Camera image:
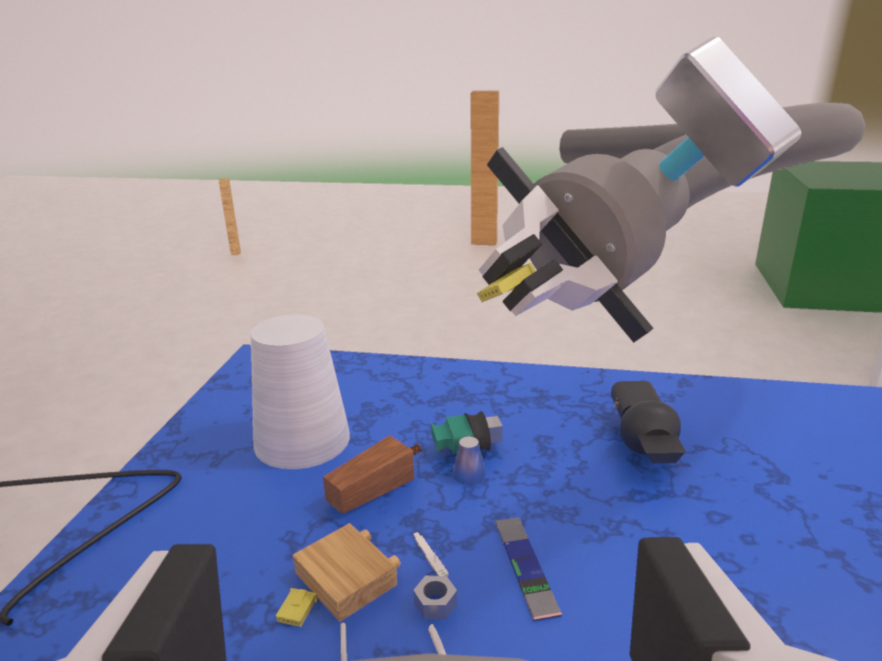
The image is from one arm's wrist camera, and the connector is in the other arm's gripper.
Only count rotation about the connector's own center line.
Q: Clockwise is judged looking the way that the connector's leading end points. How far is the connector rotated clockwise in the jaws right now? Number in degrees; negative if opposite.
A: -15.5

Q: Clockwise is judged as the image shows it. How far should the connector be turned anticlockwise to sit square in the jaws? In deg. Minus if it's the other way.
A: +15.5
